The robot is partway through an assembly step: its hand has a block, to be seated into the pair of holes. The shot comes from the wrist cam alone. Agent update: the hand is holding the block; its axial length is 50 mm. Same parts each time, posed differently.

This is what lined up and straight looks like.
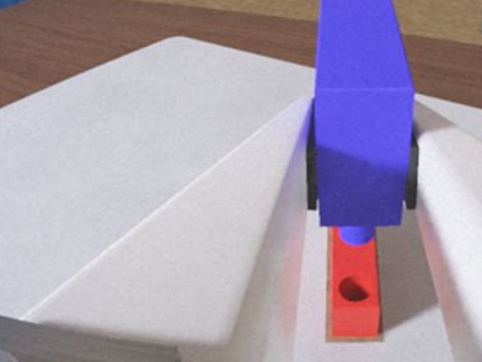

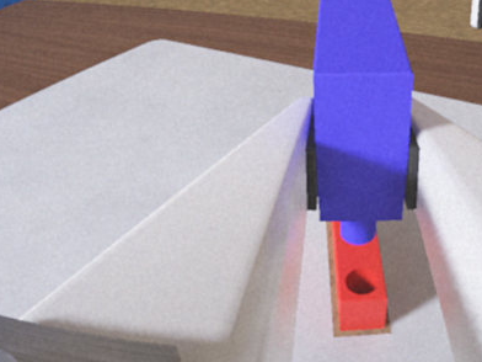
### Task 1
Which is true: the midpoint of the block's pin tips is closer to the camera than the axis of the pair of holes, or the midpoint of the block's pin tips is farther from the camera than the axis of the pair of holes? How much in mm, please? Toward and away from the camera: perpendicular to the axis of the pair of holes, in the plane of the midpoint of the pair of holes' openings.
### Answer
closer, 3.5 mm
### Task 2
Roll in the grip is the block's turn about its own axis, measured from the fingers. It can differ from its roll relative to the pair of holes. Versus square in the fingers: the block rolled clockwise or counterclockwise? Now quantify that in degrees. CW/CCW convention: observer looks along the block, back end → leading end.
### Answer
0°
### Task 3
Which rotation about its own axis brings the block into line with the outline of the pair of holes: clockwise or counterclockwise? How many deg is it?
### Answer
counterclockwise, 3°
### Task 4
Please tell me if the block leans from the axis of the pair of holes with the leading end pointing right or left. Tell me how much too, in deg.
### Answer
right, 1°
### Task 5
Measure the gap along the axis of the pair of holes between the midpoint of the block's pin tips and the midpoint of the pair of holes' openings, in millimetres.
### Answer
23.9 mm

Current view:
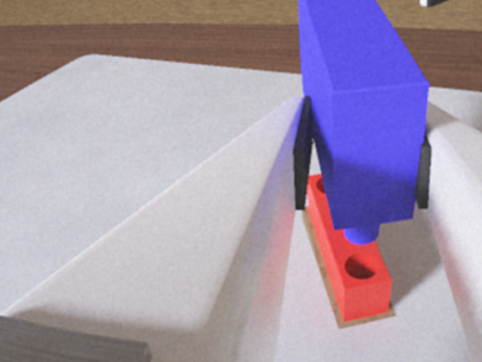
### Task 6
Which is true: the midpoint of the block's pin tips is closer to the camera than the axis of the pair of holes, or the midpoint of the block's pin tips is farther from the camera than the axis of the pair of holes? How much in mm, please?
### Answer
closer, 2.1 mm
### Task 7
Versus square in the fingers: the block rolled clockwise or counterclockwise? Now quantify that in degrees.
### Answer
counterclockwise, 10°
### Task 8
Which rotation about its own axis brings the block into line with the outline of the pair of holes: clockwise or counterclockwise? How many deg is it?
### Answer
counterclockwise, 5°
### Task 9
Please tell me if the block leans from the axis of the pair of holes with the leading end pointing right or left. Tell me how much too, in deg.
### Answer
0°
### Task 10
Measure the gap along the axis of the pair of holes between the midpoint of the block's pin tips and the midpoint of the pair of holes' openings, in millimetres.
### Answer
16.7 mm

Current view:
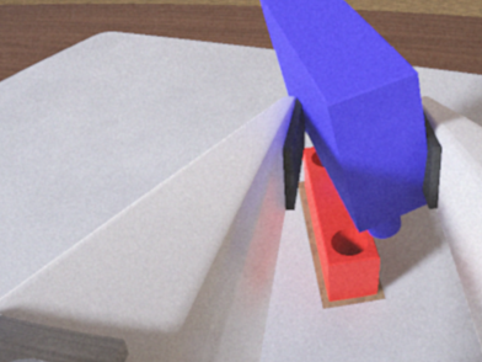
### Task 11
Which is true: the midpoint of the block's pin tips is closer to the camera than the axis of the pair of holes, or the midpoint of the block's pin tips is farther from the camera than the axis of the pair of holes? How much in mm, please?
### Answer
closer, 0.6 mm
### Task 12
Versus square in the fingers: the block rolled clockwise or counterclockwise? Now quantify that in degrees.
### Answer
counterclockwise, 20°
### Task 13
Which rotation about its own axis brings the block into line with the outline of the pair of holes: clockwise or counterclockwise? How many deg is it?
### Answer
clockwise, 9°
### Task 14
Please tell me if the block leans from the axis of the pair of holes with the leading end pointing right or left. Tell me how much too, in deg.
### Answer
right, 10°
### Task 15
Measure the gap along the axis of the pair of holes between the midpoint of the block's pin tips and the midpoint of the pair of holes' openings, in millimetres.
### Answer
5.4 mm

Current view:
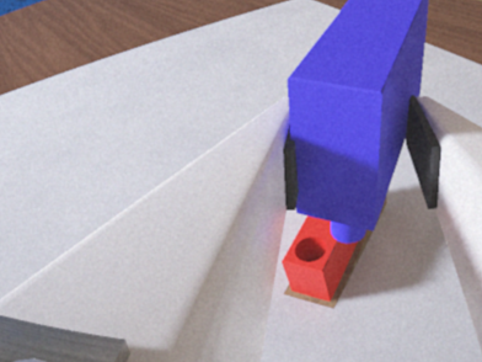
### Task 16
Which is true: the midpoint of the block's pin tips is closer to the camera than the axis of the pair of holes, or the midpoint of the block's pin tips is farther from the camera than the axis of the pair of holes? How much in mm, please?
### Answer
closer, 11.5 mm
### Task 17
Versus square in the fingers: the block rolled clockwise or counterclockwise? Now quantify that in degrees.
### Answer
clockwise, 18°
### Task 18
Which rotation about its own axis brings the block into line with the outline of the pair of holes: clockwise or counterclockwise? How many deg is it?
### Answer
clockwise, 4°
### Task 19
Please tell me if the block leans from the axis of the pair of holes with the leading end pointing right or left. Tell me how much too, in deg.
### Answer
left, 7°
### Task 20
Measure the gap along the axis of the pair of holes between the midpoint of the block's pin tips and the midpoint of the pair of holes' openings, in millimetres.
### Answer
18.8 mm

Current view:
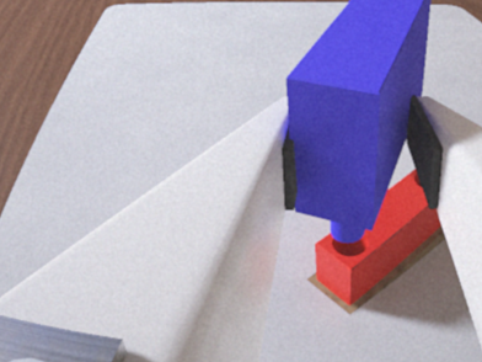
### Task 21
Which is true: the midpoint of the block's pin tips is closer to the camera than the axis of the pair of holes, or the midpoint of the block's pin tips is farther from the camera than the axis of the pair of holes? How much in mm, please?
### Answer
farther, 0.6 mm
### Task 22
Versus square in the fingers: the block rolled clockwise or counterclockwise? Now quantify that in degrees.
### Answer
clockwise, 19°
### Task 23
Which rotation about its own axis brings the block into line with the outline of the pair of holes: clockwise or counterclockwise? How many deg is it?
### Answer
clockwise, 26°
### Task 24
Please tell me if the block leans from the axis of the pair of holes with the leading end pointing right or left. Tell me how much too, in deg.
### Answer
0°
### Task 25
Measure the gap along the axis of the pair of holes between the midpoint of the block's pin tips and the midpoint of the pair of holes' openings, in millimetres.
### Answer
7.7 mm

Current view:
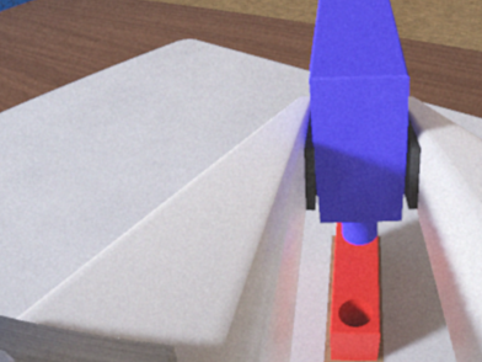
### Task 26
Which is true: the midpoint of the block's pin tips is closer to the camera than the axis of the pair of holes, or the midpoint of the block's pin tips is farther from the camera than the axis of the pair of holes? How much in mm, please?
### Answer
farther, 6.8 mm
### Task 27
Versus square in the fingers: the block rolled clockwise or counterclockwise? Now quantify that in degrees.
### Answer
clockwise, 1°
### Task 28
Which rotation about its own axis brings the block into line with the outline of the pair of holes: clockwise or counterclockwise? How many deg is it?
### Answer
clockwise, 2°
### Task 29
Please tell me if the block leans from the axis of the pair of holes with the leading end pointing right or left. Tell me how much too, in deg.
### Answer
right, 2°
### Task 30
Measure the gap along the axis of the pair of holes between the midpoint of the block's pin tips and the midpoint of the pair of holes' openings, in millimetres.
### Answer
25.1 mm

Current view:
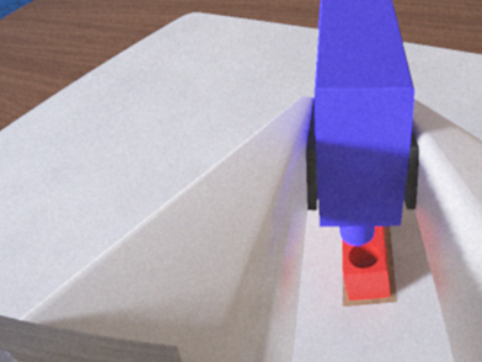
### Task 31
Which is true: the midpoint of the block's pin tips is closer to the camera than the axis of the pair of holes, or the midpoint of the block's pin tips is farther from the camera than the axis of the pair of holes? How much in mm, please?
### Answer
closer, 10.6 mm
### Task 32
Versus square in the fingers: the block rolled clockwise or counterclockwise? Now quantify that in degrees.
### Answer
0°
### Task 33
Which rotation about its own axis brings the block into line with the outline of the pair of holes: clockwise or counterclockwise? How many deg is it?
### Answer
0°
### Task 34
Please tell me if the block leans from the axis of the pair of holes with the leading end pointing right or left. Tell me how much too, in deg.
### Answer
left, 8°
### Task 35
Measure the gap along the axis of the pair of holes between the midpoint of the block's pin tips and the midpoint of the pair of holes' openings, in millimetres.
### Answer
24.9 mm
